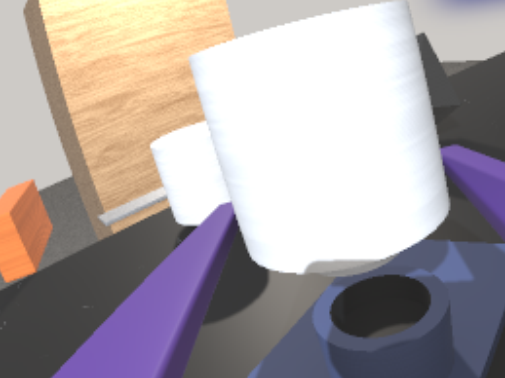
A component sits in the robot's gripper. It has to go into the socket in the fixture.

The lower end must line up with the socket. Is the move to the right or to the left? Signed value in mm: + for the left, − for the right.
-4

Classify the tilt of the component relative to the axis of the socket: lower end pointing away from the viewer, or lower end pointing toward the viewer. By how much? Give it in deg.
Toward, 3.9 degrees

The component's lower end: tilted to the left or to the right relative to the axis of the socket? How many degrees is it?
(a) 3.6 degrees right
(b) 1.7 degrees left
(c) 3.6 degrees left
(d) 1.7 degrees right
d

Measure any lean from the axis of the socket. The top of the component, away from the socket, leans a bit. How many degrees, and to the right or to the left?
1.7° to the left
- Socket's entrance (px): [379, 303]
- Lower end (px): [355, 250]
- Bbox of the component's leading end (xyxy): [307, 228, 403, 276]
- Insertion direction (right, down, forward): [0.22, 0.92, 0.32]
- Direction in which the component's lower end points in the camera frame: [0.25, 0.94, 0.25]
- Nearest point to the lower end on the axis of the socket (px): [368, 246]
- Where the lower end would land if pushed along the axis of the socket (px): [367, 308]
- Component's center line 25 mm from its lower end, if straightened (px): [337, 171]
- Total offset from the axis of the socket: 4 mm
